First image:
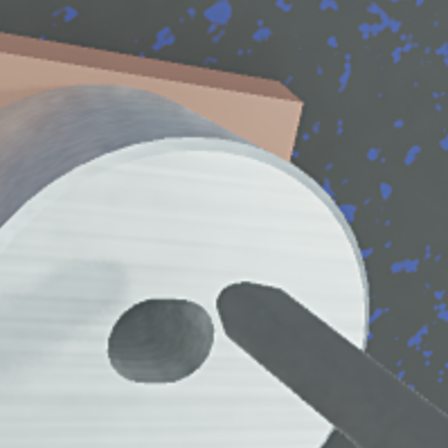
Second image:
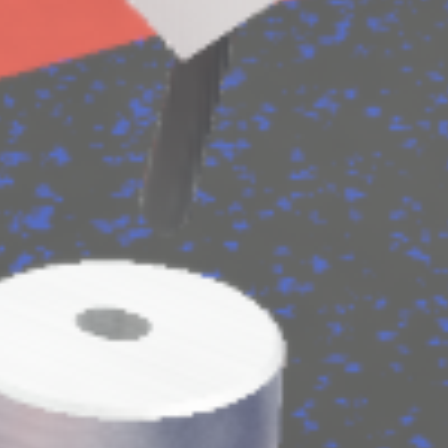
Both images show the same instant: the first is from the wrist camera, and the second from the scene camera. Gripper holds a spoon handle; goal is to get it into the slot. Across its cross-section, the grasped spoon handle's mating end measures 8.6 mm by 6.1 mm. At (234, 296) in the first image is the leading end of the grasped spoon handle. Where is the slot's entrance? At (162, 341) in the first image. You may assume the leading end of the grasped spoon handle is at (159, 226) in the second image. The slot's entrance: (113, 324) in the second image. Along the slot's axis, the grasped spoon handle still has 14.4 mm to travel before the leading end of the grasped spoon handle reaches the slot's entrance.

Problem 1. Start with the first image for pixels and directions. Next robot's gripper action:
Tilt the spoon handle's back end 14 degrees left and 14 degrees toward the top of the picture, pivoting on its leading end. Turn it 6 degrees clockwise, as seen from its back end. Shift the spoon handle 4.2 mm left and 9.4 mm toward the bottom of the picture. Then slide it straight in.
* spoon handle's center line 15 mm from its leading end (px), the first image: (318, 363)
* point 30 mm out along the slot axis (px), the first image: (255, 439)
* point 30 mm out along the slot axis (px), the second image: (117, 155)
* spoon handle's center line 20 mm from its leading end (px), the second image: (181, 136)
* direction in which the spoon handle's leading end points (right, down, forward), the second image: [-0.28, 0.62, 0.74]
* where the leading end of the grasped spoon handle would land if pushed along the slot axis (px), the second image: (157, 305)
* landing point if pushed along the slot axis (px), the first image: (191, 260)
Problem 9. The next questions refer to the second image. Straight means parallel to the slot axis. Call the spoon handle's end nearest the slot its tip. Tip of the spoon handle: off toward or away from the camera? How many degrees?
Away, 19°
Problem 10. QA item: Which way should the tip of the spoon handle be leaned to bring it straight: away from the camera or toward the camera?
The tip should be leaned 19° toward the camera.
